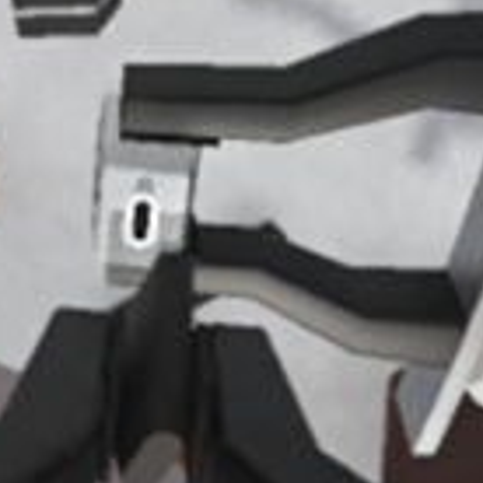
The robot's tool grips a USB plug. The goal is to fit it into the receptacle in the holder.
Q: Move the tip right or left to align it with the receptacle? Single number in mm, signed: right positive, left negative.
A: -3.7

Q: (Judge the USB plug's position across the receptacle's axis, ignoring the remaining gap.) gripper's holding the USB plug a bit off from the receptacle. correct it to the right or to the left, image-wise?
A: to the left

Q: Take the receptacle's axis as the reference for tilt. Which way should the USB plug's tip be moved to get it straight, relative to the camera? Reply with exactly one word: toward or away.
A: toward

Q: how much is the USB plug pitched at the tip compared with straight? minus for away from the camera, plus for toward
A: -9°

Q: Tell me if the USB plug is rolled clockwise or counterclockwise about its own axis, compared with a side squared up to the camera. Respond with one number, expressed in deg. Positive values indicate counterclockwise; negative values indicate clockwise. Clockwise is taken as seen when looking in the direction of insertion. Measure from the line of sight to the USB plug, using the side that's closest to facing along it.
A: -24

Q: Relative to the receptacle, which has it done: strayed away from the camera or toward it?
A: toward

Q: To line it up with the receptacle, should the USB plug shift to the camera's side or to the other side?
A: the other side

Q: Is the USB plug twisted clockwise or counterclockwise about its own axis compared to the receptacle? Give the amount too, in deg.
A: 20° clockwise

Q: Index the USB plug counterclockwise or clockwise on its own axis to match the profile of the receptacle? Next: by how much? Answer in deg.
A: 20° counterclockwise

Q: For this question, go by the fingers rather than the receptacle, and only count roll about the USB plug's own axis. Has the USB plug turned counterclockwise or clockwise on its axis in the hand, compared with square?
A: Clockwise

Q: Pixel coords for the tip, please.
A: (161, 263)

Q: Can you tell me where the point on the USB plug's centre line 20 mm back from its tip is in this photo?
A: (157, 345)

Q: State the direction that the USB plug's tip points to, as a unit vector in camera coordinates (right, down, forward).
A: [0.01, -0.48, 0.88]

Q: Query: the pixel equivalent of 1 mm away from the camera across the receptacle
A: 4.6

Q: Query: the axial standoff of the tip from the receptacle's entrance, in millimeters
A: 26.4

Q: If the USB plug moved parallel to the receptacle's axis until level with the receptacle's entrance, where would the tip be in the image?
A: (167, 161)
